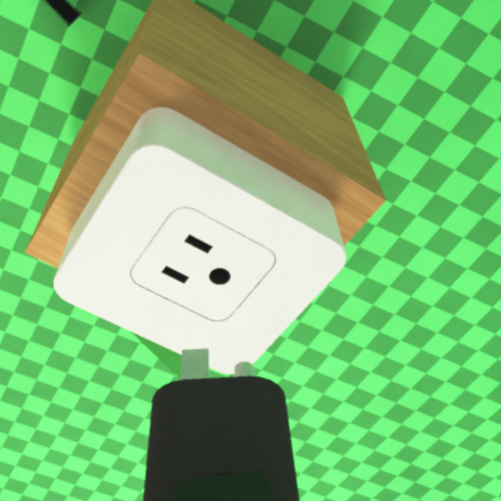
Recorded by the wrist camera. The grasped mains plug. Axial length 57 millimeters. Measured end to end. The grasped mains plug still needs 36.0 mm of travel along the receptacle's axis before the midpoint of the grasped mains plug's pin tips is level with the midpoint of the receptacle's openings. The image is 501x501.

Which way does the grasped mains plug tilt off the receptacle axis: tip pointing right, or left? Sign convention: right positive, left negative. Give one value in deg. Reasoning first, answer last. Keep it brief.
Tip at (219, 368)
20 mm back along its center line: (220, 437)
If it were straight, that would be at (219, 437)
The difference has a component of 1.7 px right
At about 4.72 px/mm, that's 1.7 / 4.72 = 0.4 mm
Its back end leans asin(0.4 / 20) = 1° that way, so its tip points left
So: -1
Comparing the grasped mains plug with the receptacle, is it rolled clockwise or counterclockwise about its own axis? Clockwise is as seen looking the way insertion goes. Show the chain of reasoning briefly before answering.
Across its tip, its midline runs from (185, 370) to (253, 366)
Matched to the receptacle, that would run from (189, 355) to (247, 381)
So it's rolled about 37° counterclockwise
So: Counterclockwise
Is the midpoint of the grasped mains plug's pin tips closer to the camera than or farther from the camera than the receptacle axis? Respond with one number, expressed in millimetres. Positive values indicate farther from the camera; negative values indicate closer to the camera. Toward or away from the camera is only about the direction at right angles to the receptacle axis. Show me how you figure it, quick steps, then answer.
Tip at (219, 368), receptacle at (202, 267)
Gap along the axis ≈ 36.0 mm
Pushed straight in, it lands at (219, 275)
Its miss has a component of 7.5 px farther from the camera
Scale that way ≈ 2.8 px/mm
Offset = 7.5 / 2.8 = 2.7 mm
So: +2.7
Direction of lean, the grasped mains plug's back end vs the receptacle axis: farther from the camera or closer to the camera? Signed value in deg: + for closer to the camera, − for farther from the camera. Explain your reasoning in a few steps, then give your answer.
If it were straight, the grasped mains plug would be seen about 46° from end-on
It's seen about 45° from end-on
Its back end leans 46 - 45 = 1° closer to the camera, so its tip points farther from the camera
So: +1
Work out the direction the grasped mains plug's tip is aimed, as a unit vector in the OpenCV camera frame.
[0.01, -0.54, 0.84]
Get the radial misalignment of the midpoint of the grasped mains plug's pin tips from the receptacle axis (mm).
5.6 mm
